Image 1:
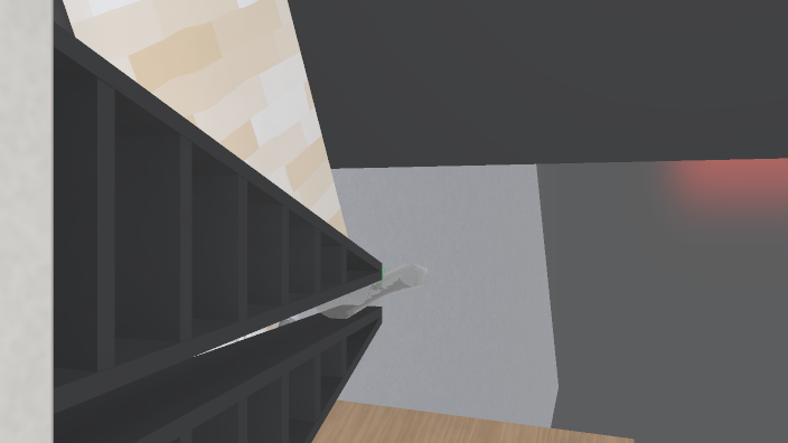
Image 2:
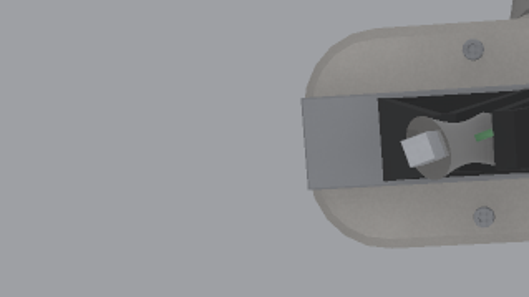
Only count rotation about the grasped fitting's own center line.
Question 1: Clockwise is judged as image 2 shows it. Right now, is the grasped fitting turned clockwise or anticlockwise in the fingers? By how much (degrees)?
anticlockwise, 16.8 deg
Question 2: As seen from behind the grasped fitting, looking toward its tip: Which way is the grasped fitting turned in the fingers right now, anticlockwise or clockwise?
clockwise
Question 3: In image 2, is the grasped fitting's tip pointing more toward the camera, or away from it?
toward
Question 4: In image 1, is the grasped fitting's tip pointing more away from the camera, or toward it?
away
